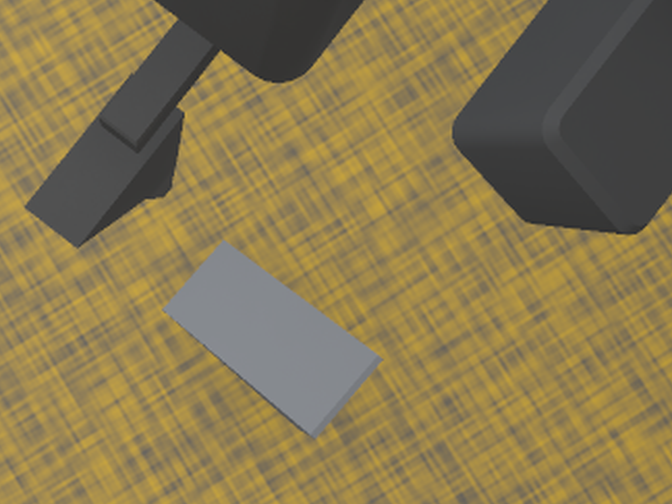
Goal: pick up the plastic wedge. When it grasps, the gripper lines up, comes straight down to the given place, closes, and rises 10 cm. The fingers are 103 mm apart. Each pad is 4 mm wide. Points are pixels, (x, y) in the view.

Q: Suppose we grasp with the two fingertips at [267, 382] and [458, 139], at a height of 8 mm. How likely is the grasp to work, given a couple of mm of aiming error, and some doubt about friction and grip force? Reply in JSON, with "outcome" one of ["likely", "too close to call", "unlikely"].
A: {"outcome": "unlikely"}
